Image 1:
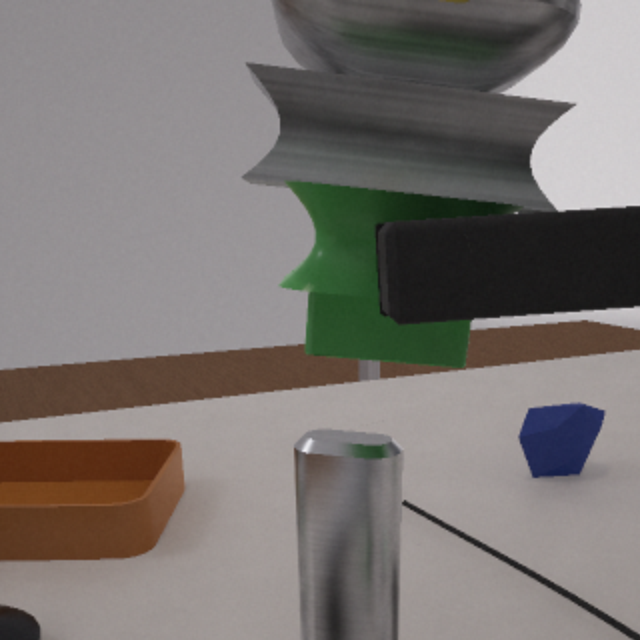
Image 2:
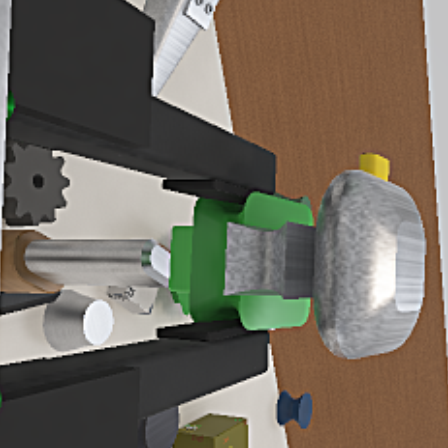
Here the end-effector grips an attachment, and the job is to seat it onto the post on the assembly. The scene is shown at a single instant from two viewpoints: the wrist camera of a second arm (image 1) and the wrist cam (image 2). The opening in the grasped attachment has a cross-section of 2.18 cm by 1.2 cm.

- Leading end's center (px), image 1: (382, 353)
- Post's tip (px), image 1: (347, 436)
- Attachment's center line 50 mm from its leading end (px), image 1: (413, 44)
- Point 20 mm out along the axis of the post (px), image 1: (347, 331)
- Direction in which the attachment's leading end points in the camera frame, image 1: [-0.10, 0.94, 0.32]
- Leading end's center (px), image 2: (200, 260)
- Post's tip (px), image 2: (166, 263)
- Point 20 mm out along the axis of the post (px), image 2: (222, 264)
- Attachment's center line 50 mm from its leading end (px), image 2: (359, 265)
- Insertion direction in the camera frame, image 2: [-0.91, -0.01, 0.42]
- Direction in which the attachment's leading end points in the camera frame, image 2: [-0.87, -0.02, 0.50]
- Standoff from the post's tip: 16.1 mm
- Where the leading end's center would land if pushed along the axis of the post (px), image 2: (154, 260)
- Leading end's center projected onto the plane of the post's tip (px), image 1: (381, 437)

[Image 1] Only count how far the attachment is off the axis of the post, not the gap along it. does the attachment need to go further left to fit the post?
yes

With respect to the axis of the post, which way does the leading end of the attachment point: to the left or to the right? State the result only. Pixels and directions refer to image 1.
Left

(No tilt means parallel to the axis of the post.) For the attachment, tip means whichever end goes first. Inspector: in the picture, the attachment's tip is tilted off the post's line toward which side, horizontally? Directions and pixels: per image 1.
Left

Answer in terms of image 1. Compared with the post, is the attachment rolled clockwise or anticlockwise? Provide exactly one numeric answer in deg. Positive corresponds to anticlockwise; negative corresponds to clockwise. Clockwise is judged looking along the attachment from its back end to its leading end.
20

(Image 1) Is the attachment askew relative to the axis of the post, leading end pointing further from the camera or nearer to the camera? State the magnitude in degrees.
Nearer, 1°
